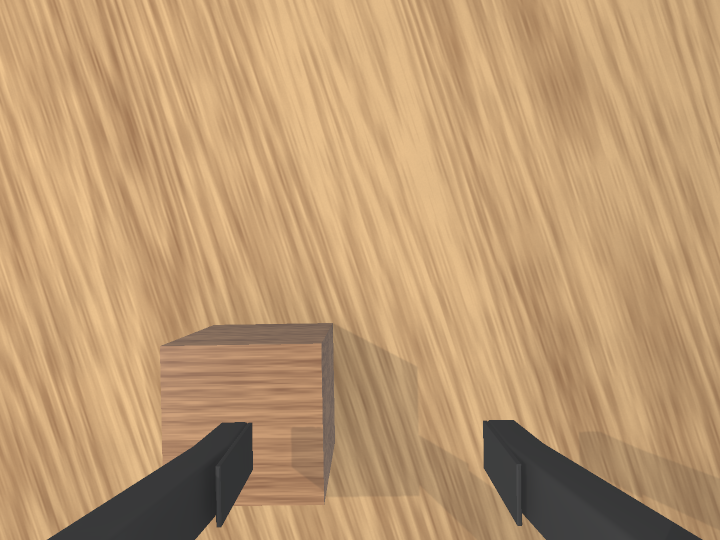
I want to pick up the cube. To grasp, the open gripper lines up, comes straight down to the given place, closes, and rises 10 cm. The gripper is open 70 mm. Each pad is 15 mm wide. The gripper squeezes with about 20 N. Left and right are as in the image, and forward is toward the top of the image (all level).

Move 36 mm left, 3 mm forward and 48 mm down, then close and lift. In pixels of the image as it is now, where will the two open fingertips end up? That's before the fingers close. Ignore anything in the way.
[194, 392] and [364, 391]

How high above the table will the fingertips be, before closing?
36 mm

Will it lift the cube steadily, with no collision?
No
